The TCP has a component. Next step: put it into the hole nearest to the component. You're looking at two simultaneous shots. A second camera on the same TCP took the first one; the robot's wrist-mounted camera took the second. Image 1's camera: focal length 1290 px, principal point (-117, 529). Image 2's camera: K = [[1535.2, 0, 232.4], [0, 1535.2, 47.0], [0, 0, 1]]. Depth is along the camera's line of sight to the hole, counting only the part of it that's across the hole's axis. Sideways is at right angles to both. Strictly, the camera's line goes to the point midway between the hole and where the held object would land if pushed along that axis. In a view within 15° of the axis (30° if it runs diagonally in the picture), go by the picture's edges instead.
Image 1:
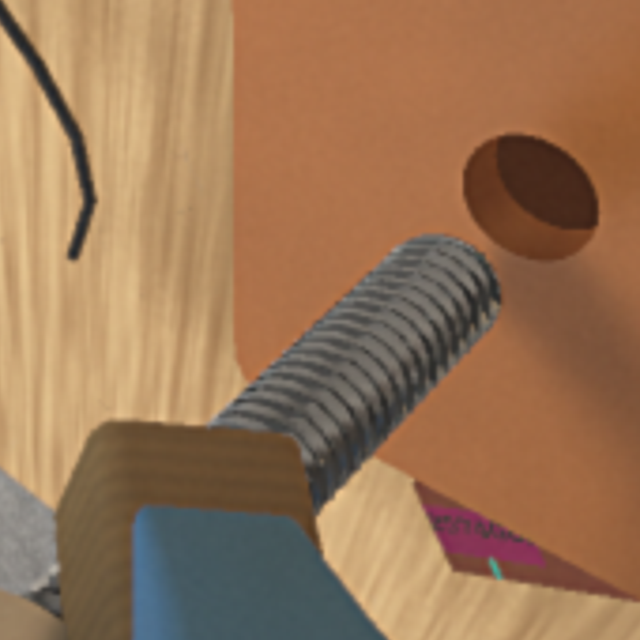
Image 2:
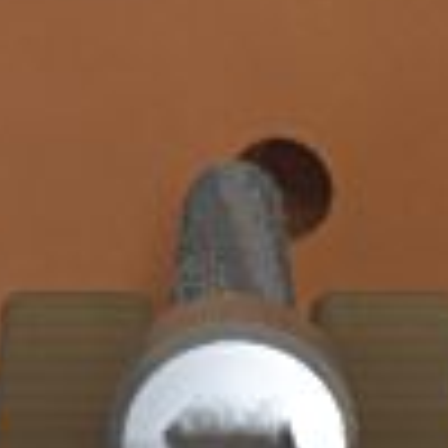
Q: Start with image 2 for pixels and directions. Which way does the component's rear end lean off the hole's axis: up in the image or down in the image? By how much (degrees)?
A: Down, 3.9 degrees
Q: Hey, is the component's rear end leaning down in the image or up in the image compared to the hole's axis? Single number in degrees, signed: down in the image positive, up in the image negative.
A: 3.9
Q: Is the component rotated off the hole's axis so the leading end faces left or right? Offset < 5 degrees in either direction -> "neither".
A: Left
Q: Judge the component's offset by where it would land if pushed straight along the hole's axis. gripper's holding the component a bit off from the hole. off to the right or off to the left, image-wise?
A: to the left
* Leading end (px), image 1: (443, 287)
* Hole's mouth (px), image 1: (528, 199)
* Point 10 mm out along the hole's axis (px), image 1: (451, 268)
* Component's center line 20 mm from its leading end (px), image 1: (313, 417)
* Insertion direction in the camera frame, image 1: [0.74, -0.61, 0.29]
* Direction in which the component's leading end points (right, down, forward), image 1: [0.68, -0.56, 0.48]
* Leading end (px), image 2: (232, 206)
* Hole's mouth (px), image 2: (278, 190)
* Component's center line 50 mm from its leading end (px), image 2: (232, 394)
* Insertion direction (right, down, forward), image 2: [0.19, -0.08, 0.98]
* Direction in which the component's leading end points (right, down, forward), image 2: [0.00, -0.15, 0.99]
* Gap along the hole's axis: 9.1 mm
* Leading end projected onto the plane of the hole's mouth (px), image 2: (249, 190)
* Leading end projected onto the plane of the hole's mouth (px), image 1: (511, 225)
